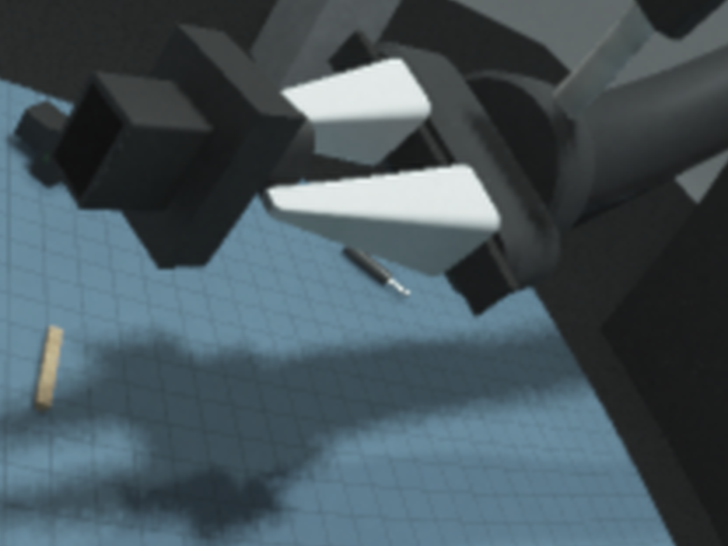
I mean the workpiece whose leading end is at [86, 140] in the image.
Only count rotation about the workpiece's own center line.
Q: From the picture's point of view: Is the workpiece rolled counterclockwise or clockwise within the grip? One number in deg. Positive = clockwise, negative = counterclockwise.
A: -14
